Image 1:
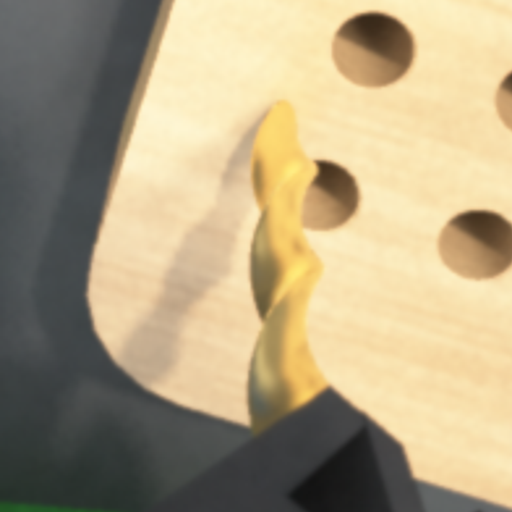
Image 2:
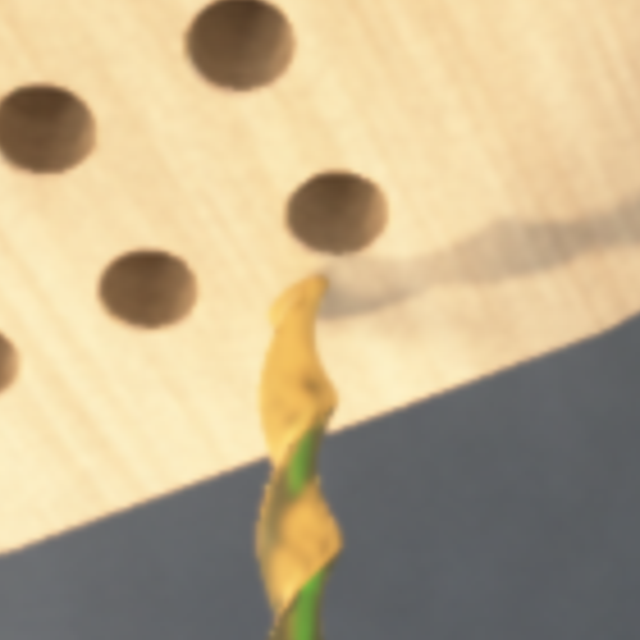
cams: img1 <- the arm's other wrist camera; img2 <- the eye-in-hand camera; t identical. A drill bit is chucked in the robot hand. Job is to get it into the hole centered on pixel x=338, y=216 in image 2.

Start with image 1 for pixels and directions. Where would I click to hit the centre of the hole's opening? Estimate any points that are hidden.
(319, 197)
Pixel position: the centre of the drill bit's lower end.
(283, 128)
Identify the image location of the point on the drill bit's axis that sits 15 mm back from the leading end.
(286, 257)
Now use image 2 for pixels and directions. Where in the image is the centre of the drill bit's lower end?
(298, 299)
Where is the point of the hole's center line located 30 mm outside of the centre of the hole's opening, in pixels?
(347, 639)
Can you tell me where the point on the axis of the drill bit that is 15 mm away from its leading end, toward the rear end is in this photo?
(300, 490)
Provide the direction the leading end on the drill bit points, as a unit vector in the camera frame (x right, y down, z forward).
[0.00, -0.80, 0.60]
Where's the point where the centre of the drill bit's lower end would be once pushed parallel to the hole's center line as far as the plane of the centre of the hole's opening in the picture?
(298, 297)
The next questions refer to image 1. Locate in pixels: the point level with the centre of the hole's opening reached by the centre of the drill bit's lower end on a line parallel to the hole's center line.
(283, 127)
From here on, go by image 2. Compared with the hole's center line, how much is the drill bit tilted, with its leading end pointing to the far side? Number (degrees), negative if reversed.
1.2
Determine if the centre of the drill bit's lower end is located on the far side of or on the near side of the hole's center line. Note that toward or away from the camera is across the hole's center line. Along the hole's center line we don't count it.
Far side
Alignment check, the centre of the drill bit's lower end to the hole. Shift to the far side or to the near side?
Near side
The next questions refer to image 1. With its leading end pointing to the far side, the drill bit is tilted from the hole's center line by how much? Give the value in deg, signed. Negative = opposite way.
-0.9
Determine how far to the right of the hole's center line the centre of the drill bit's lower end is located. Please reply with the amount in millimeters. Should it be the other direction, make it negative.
-2.3
